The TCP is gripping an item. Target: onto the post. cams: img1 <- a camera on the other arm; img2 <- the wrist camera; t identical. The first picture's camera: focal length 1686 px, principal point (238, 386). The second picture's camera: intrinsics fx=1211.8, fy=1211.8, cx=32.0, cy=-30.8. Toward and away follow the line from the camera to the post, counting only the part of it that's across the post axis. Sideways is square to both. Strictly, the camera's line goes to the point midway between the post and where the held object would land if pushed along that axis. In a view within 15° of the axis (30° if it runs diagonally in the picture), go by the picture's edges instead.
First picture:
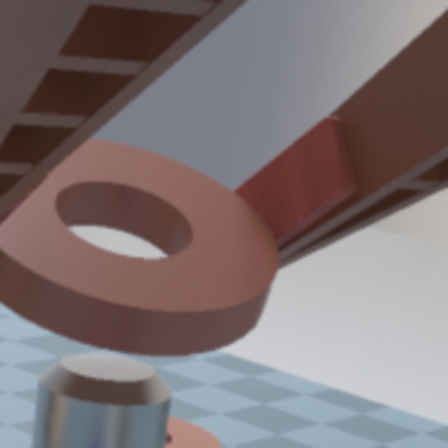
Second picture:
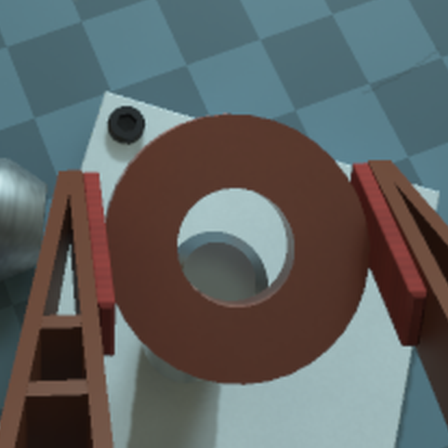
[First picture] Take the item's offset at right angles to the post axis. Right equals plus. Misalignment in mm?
-0.9 mm
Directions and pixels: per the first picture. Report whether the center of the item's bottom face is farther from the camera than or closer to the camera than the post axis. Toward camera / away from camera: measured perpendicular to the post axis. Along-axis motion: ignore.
Farther
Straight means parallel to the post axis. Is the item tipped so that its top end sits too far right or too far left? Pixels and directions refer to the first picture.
right
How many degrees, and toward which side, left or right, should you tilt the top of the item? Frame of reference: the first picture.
8.0 degrees, left
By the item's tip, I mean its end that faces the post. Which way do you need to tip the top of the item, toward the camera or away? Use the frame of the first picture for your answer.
away
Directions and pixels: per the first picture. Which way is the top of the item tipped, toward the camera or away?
toward
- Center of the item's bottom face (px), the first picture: (111, 264)
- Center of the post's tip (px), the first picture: (107, 366)
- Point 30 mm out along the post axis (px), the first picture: (142, 72)
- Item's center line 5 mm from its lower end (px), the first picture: (123, 222)
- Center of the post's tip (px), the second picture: (219, 278)
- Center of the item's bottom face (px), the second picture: (230, 243)
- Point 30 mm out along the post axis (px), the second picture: (255, 215)
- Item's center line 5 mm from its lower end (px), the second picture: (235, 247)
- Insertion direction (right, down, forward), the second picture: [0.00, 0.46, 0.89]
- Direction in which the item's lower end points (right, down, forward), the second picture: [0.03, 0.12, 0.99]
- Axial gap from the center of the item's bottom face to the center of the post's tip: 10.3 mm
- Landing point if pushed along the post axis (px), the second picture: (219, 262)
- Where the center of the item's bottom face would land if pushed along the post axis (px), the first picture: (100, 361)
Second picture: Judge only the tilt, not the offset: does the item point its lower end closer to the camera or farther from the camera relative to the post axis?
Farther
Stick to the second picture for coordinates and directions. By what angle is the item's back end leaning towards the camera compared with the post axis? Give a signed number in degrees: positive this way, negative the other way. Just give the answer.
18.3
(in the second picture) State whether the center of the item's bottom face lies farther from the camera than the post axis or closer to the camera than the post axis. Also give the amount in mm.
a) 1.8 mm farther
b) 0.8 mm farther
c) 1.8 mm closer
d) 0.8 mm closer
a
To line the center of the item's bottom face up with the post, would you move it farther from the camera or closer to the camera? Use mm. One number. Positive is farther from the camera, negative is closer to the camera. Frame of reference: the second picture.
-1.8
